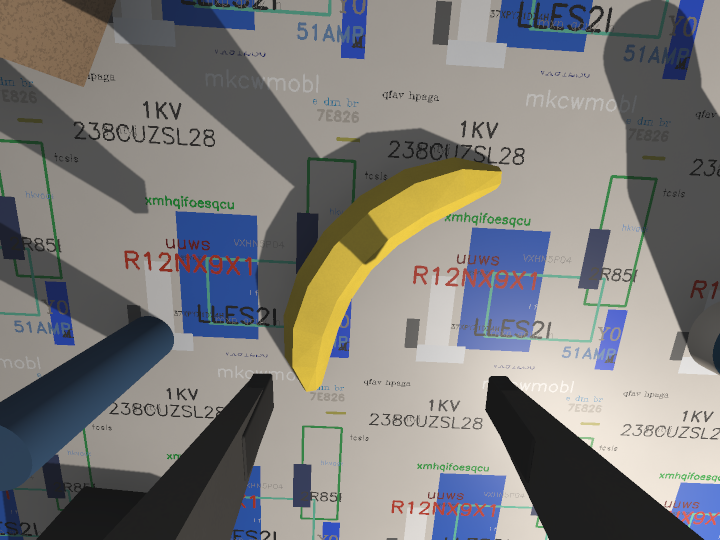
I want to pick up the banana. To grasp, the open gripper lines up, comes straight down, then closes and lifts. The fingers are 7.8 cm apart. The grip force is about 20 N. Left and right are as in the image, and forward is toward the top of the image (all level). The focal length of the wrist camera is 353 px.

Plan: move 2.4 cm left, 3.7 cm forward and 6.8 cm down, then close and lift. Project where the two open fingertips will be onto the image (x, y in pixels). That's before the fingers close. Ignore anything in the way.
(253, 255) and (400, 258)

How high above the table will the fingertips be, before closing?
0.6 cm

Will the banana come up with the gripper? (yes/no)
yes

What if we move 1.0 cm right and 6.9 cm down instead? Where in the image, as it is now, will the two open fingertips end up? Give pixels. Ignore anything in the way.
(320, 320) and (460, 322)

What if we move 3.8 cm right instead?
(378, 390) and (590, 392)
